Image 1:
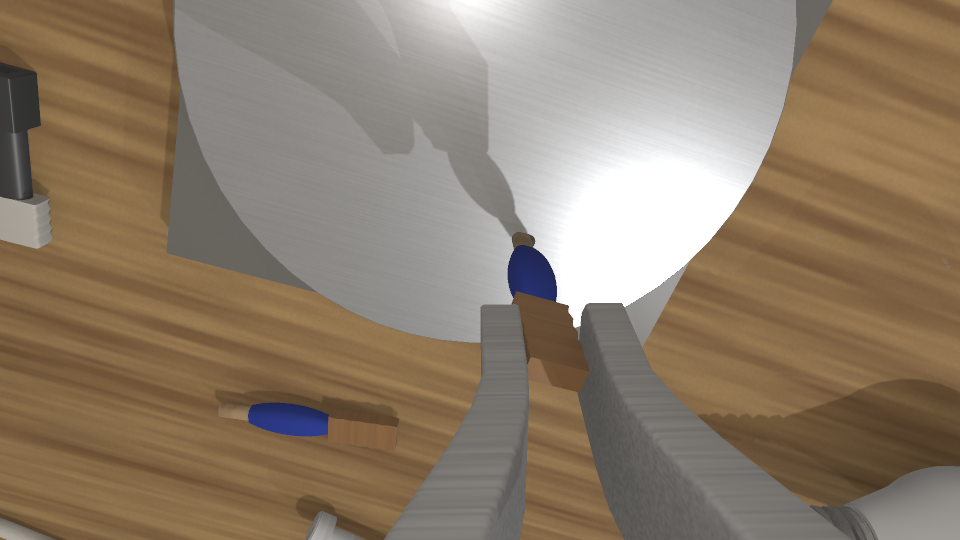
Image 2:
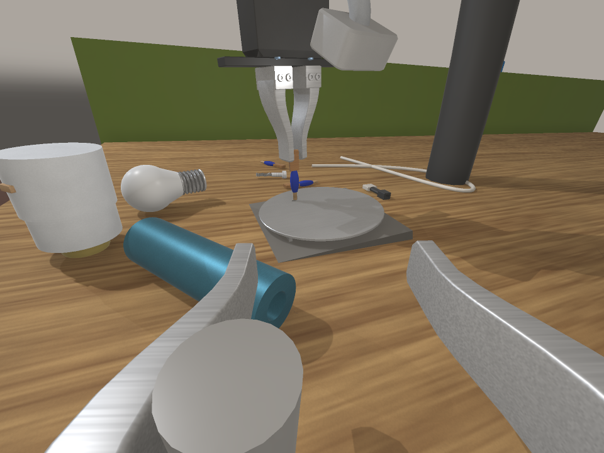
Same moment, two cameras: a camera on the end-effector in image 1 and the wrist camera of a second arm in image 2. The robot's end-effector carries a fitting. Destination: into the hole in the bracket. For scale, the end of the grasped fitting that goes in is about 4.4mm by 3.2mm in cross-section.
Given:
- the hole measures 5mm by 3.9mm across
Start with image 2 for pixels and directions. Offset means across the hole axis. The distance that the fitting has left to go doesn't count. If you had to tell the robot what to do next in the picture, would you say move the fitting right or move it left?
I'd say move it left.
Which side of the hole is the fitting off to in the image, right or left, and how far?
Right, 1 mm
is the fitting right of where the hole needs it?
yes
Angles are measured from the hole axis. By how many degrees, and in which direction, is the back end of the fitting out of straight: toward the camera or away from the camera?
3°, toward the camera
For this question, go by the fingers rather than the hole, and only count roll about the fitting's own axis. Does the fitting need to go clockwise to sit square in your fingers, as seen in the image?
No
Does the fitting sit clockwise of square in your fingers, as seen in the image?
Yes
